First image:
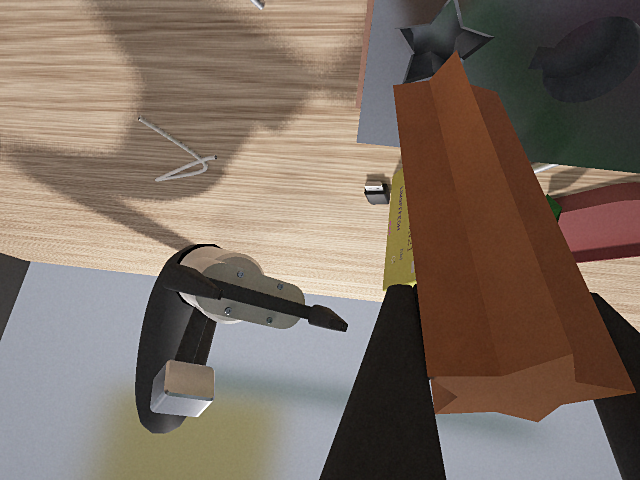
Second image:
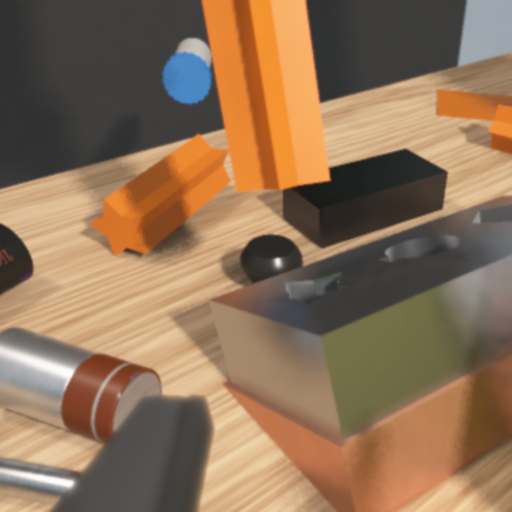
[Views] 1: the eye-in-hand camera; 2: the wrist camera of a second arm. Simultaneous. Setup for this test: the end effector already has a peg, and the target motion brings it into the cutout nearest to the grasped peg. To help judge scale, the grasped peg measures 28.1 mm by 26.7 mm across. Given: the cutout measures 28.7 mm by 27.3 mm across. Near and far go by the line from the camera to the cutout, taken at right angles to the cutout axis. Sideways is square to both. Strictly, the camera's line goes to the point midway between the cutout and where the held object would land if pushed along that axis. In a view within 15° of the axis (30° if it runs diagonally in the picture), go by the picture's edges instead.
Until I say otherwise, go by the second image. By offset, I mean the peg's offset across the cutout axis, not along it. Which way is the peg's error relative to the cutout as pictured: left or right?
Left

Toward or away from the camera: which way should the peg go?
Away from the camera

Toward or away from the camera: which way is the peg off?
Toward the camera

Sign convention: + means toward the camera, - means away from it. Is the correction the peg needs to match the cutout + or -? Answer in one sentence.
The correction is -.

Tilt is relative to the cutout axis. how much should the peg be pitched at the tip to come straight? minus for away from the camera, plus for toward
-2°

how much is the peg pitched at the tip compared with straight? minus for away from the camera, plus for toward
+2°

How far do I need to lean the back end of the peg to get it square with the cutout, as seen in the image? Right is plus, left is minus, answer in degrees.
-3°

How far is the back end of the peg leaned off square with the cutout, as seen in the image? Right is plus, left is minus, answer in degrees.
3°
